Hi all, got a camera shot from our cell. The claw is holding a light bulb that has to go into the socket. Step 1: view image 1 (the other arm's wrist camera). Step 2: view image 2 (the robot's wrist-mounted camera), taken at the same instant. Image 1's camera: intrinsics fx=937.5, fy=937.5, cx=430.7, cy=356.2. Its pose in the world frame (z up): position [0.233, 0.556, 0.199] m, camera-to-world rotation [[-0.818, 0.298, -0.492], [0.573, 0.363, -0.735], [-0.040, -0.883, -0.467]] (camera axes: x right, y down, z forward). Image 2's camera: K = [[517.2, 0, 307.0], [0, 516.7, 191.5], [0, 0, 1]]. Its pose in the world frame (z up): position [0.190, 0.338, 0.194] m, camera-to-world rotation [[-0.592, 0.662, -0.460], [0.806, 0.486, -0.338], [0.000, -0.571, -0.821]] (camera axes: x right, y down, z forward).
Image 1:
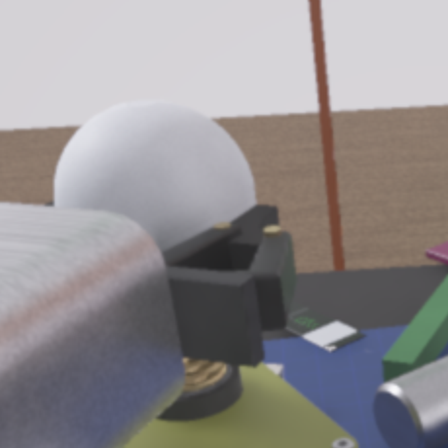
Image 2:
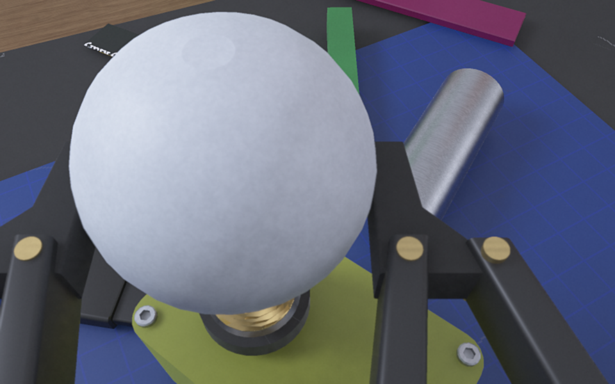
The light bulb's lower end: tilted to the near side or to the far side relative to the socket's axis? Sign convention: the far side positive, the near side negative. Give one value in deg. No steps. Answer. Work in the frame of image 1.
0
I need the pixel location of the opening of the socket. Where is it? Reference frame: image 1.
[188, 375]
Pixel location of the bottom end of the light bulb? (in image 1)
[188, 374]
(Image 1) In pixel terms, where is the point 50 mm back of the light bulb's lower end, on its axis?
[162, 229]
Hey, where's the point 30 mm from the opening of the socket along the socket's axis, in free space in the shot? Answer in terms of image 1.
[173, 291]
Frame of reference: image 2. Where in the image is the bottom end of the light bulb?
[252, 290]
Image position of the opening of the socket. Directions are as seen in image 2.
[253, 291]
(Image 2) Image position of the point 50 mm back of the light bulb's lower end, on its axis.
[234, 192]
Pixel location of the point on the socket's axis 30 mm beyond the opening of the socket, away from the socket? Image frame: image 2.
[242, 240]
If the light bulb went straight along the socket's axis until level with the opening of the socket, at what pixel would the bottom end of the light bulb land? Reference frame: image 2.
[252, 291]
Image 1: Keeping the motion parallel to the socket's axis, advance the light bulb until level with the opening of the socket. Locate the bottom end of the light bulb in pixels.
[188, 375]
